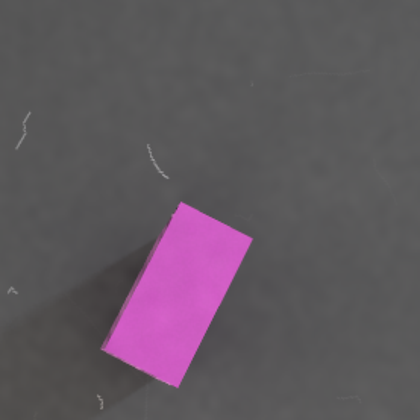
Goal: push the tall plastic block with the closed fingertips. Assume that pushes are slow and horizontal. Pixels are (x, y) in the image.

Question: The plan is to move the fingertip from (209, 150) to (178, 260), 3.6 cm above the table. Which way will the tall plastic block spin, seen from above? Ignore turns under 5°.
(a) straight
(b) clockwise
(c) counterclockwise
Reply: a
